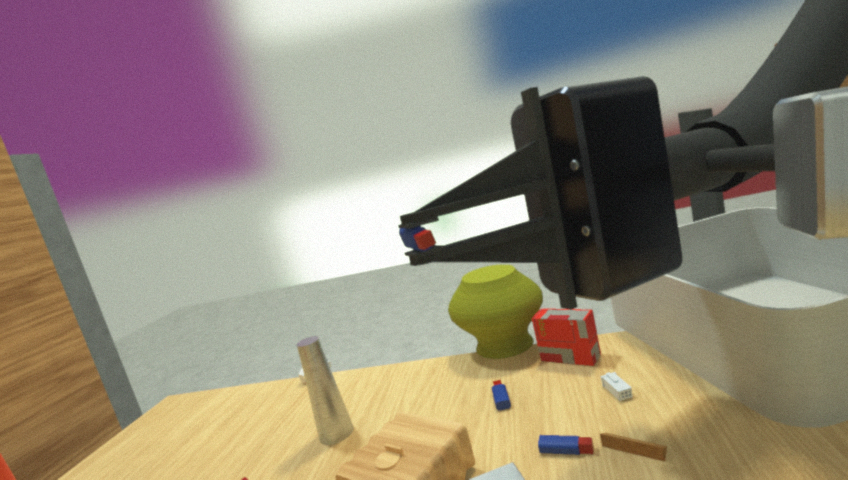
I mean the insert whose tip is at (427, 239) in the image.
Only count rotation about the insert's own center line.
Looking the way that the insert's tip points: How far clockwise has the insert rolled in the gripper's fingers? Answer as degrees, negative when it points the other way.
12
